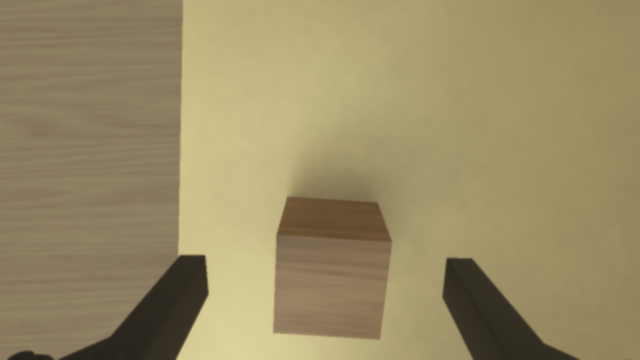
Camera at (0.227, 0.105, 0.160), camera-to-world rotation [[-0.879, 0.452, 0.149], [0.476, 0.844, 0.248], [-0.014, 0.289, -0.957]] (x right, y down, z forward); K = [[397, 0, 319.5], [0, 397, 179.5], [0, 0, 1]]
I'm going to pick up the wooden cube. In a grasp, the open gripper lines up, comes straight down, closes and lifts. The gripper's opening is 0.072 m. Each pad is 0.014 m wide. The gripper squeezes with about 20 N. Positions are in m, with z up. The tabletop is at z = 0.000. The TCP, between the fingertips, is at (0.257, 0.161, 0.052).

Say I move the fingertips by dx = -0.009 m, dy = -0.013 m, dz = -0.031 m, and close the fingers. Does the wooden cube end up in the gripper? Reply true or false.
false

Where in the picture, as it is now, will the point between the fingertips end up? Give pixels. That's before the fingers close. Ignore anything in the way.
(332, 195)

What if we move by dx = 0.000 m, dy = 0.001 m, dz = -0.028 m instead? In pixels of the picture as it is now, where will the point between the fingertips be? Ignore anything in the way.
(326, 239)

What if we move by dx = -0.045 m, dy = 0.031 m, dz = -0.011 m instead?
(489, 276)
